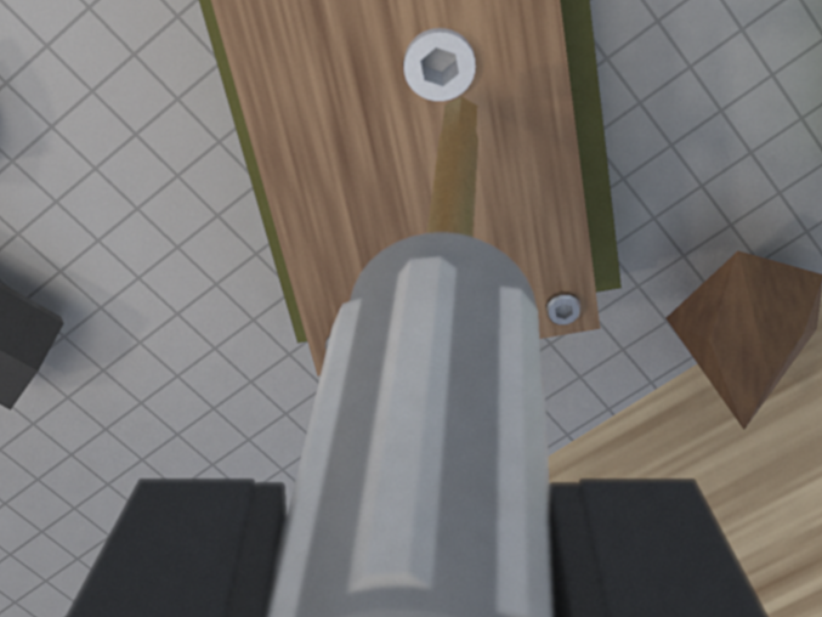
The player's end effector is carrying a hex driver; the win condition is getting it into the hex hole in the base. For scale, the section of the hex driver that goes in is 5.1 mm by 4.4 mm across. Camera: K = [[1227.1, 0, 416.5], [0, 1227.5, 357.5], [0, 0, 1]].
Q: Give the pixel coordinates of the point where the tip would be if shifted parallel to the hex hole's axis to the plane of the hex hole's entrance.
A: (457, 87)

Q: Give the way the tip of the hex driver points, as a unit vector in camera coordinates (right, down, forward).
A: [0.06, -0.52, 0.85]

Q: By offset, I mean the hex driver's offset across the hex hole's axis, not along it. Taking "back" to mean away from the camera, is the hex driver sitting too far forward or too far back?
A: too far back

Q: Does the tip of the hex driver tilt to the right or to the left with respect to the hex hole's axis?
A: Right

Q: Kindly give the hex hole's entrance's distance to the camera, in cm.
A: 17.7 cm

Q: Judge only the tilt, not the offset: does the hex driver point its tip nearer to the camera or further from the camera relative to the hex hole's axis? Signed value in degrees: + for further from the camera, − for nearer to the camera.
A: 2.4

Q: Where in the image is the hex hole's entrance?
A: (439, 67)

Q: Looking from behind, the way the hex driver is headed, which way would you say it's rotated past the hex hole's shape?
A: Clockwise.

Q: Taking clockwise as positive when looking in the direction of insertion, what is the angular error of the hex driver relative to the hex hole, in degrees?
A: 10.7°

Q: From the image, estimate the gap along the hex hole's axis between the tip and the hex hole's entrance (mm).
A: 9.5 mm

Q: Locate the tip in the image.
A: (461, 113)
